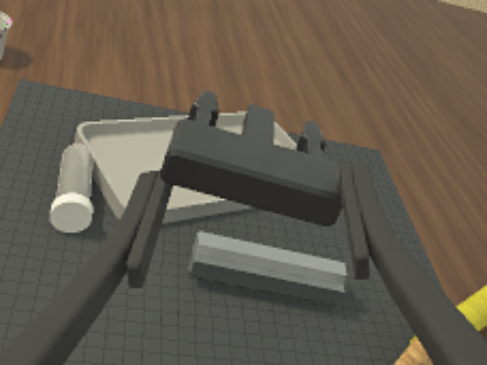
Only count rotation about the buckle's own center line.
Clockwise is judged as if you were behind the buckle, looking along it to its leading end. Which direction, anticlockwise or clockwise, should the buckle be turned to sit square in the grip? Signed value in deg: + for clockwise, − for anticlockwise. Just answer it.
-20

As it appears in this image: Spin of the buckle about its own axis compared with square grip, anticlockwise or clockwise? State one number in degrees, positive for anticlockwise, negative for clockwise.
-20

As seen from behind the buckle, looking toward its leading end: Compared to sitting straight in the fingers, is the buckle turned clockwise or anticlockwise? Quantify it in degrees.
Clockwise, 20°
